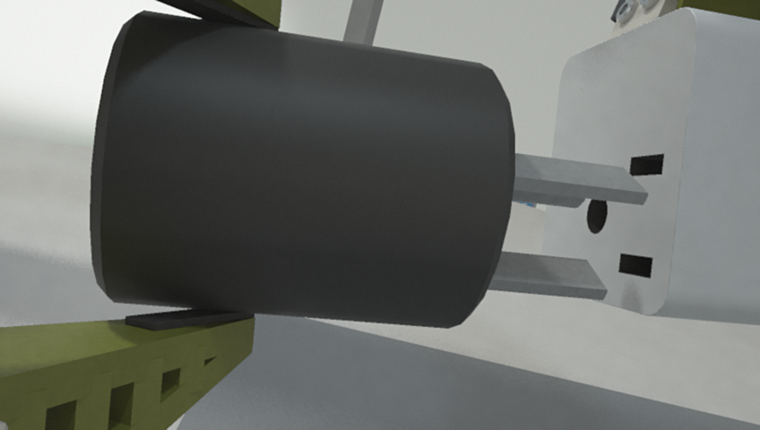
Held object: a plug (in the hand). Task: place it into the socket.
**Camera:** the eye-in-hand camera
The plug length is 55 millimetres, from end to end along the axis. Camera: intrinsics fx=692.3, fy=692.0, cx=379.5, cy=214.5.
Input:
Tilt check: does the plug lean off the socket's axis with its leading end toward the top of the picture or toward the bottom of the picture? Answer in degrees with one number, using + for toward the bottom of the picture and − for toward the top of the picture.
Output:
0
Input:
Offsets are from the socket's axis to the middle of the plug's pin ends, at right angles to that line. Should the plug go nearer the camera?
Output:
No
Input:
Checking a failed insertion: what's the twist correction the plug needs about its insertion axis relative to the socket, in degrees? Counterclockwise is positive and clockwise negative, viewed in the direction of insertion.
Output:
29°
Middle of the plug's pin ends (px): (598, 212)
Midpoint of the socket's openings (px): (618, 214)
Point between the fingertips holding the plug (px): (253, 172)
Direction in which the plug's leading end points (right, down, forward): [0.98, 0.11, 0.19]
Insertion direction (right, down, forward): [0.98, 0.11, 0.19]
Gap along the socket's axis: 7 mm
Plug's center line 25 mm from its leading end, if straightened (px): (399, 189)
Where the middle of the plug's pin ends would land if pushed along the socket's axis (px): (649, 218)
